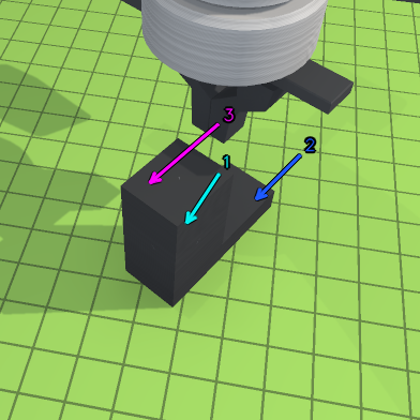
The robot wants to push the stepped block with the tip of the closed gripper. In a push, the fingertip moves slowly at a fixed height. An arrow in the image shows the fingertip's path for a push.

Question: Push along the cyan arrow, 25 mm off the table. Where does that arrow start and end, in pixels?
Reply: From (218, 174) to (187, 222)

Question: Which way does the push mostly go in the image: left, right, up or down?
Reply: down

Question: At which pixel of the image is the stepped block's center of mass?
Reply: (185, 222)

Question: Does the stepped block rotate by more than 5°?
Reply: No.
